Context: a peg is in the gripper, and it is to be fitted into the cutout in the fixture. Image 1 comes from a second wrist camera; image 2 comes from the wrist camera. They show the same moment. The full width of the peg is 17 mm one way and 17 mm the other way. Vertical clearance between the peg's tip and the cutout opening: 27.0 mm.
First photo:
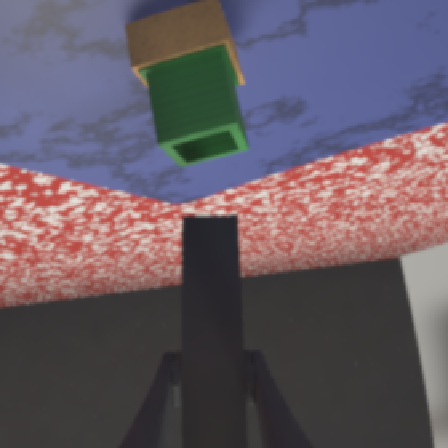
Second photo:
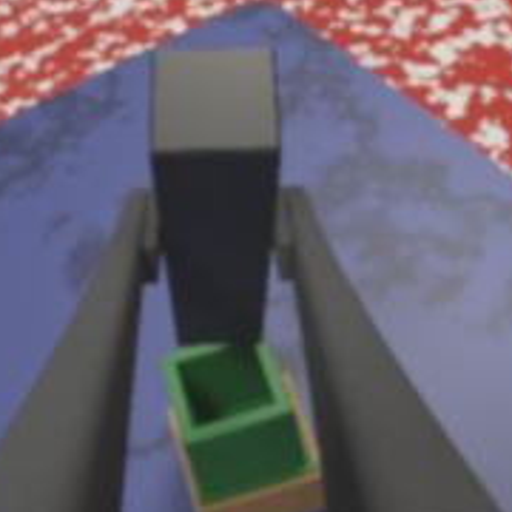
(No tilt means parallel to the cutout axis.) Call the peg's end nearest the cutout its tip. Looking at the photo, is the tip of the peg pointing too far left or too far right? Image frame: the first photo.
It's pointing too far right.
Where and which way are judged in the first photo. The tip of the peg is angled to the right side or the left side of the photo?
It is angled to the right side.
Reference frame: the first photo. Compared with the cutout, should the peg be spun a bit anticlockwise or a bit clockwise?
anticlockwise
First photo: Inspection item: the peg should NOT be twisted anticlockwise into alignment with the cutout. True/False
False
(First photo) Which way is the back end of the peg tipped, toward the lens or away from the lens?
Toward the lens
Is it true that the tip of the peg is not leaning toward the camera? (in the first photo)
Yes
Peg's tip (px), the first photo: [210, 227]
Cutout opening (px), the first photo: [206, 147]
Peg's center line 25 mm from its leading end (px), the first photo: [211, 301]
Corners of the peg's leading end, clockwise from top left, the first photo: [184, 215], [236, 214], [234, 238], [186, 239]
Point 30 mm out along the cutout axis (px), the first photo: [224, 234]
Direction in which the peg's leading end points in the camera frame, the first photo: [-0.03, -0.92, 0.38]
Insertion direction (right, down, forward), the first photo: [-0.19, -0.98, 0.10]
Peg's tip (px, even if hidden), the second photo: [218, 307]
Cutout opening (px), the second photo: [224, 382]
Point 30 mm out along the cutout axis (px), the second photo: [197, 303]
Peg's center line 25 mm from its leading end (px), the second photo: [217, 257]
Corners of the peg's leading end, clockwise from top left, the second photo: [180, 273], [256, 271], [259, 343], [180, 344]
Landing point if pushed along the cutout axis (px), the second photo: [240, 378]
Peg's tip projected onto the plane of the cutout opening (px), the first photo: [195, 150]
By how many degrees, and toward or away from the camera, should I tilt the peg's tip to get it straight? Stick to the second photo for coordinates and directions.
18 degrees, toward the camera.
